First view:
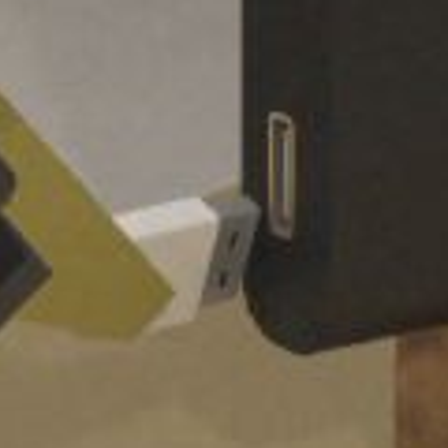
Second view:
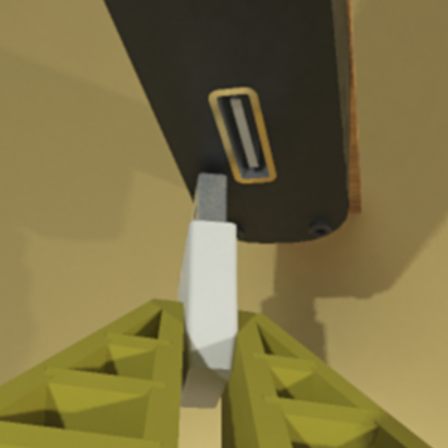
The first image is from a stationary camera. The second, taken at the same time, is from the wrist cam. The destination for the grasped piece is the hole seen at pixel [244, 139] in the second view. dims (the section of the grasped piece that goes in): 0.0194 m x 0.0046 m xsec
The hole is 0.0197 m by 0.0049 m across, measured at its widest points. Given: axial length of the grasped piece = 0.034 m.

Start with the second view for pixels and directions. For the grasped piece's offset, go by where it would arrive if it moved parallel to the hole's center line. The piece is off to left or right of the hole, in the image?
Left
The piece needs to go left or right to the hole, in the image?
Right
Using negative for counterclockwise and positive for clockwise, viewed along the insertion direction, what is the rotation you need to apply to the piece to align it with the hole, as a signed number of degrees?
-21°
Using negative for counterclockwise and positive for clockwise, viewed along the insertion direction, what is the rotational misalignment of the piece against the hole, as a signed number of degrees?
+21°
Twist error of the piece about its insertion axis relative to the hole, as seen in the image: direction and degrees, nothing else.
clockwise 21°
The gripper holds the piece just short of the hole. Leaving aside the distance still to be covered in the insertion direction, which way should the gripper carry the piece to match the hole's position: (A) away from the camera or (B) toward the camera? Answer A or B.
B
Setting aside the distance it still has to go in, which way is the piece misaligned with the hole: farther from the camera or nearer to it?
Farther
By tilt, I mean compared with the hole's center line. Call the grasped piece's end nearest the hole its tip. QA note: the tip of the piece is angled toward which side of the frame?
Left
